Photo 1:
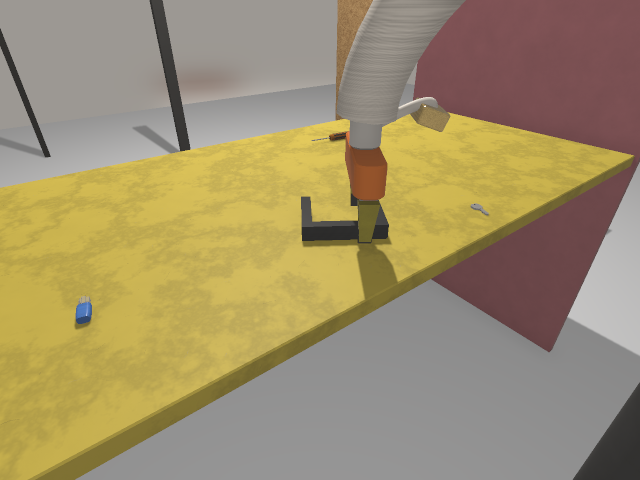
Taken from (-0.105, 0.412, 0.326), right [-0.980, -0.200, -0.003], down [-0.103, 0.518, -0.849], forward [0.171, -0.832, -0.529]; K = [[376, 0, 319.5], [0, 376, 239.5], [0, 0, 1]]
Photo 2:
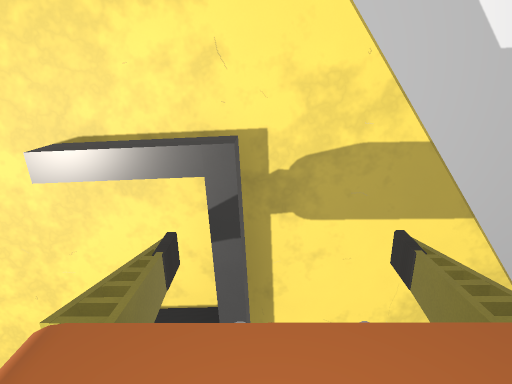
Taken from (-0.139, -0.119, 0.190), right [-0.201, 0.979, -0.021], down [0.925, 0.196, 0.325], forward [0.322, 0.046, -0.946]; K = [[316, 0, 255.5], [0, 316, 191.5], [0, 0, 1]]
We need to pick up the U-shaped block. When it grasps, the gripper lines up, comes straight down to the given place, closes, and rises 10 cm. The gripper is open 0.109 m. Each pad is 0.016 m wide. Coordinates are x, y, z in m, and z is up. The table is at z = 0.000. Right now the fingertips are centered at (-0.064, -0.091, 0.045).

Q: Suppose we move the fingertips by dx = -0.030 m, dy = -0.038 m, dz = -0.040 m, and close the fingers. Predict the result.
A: A finger hits the U-shaped block on the way in.

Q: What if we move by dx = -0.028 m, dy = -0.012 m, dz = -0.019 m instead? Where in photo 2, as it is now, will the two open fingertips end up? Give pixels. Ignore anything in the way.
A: (172, 182) and (374, 180)

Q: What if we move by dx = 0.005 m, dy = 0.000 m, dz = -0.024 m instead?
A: (187, 236) and (373, 235)

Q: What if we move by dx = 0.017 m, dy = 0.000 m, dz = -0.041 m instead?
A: (191, 239) and (358, 238)
